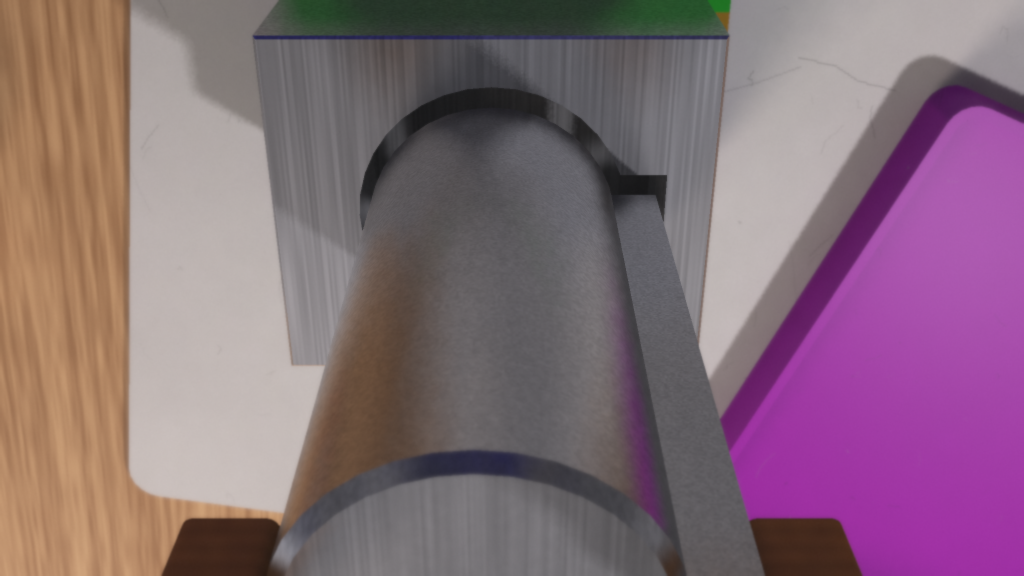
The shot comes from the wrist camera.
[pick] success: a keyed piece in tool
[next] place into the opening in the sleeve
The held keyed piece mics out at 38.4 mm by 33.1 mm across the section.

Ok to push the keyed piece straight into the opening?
Yes. It's lined up and straight, so slide it straight in.

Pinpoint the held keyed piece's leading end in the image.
(492, 220)

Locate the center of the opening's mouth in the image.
(492, 215)

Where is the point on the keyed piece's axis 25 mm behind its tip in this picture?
(489, 312)

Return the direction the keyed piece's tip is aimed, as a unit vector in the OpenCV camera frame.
[0.00, -0.48, 0.88]

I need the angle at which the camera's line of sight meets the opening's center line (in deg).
25

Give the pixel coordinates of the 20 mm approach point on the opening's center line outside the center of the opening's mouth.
(490, 285)

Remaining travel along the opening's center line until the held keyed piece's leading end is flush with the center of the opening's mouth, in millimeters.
1.2 mm

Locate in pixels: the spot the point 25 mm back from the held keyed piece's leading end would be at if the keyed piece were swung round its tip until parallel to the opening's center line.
(489, 313)

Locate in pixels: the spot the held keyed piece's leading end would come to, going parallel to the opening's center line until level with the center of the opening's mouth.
(492, 216)
